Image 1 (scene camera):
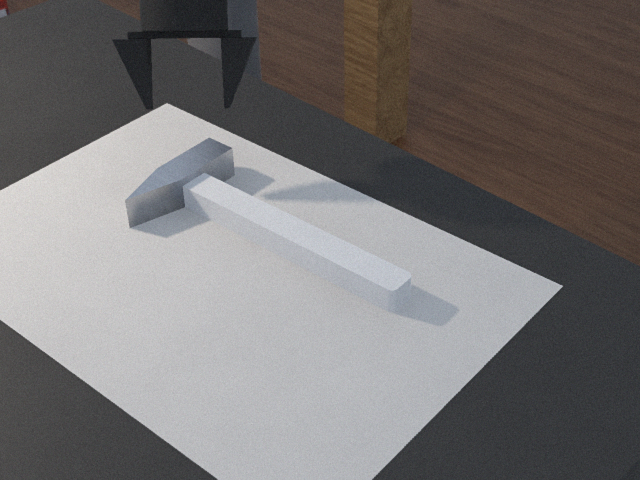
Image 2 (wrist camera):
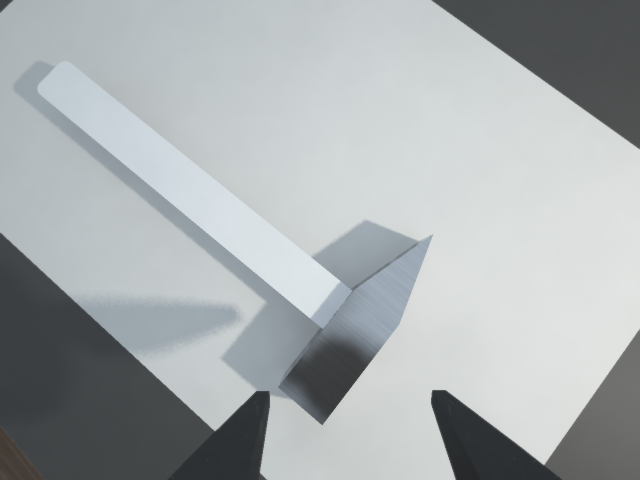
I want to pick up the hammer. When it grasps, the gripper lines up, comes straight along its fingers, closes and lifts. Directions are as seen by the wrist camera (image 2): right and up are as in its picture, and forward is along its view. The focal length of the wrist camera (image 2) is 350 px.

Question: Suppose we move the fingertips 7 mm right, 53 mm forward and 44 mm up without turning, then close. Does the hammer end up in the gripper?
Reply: No

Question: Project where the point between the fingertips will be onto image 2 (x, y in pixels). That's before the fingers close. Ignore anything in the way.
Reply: (354, 267)

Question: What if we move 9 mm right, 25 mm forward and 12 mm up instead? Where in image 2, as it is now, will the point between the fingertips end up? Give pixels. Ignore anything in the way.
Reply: (366, 343)

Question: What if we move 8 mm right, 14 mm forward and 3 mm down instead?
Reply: (366, 387)
